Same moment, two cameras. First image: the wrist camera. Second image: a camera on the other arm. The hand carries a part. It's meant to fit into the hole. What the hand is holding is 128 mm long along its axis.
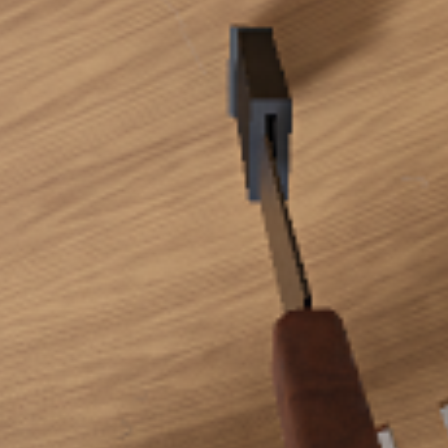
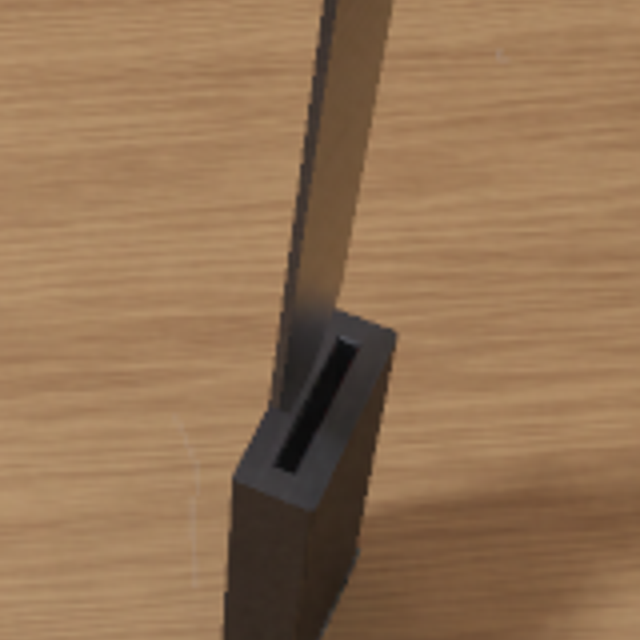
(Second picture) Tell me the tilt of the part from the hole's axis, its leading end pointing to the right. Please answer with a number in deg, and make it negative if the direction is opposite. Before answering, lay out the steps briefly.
Leading end at [299, 389]
50 mm back along its center line: [355, 39]
If it were straight, that would be at [340, 39]
The difference has a component of 14.9 px to the right
At about 12.41 px/mm, that's 14.9 / 12.41 = 1.2 mm
Its back end leans asin(1.2 / 50) = 1° that way, so its leading end points to the left
=> -1
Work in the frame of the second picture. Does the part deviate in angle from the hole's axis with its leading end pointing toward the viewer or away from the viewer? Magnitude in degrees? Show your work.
Leading end at [299, 389]
50 mm back along its center line: [355, 39]
If it were straight, that would be at [340, 39]
The difference has a component of 1.8 px away from the viewer
At about 8.46 px/mm, that's 1.8 / 8.46 = 0.2 mm
Its back end leans asin(0.2 / 50) = 0° that way
=> 0°
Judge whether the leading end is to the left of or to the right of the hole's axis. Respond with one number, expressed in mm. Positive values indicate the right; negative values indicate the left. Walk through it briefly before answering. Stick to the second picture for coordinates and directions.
Leading end at [299, 389], hole at [318, 402]
Gap along the axis ≈ 1.2 mm
Pushed straight in, it lands at [298, 396]
Its miss has a component of 20.9 px to the left
Scale that way ≈ 9.46 px/mm
Offset = 20.9 / 9.46 = 2.2 mm
=> -2.2
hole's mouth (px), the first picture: [269, 152]
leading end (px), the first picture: [260, 155]
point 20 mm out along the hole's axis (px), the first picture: [278, 194]
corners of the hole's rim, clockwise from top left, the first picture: [266, 115], [275, 115], [272, 187], [263, 187]
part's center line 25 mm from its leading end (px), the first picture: [273, 209]
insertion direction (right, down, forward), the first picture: [-0.04, -0.33, 0.94]
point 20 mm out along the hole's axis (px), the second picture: [334, 286]
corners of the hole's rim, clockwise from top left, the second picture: [340, 337], [358, 344], [294, 471], [276, 464]
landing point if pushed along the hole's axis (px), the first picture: [259, 153]
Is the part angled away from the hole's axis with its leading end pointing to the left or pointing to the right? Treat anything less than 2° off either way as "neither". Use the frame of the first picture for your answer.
neither
